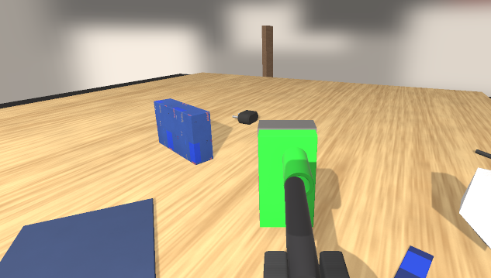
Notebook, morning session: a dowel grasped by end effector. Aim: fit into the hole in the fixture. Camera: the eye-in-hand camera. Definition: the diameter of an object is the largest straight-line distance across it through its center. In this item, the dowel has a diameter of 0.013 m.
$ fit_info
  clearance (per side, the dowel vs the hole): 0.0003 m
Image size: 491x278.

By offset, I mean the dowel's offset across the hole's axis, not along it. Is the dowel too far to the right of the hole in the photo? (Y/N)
N
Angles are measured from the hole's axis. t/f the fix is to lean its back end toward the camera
false
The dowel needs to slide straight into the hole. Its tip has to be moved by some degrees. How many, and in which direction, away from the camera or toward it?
2 degrees, toward the camera.
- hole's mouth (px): (298, 185)
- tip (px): (294, 185)
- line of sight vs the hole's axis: 31°
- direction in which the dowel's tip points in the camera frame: [0.01, -0.26, 0.97]
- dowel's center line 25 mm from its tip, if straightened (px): (297, 209)
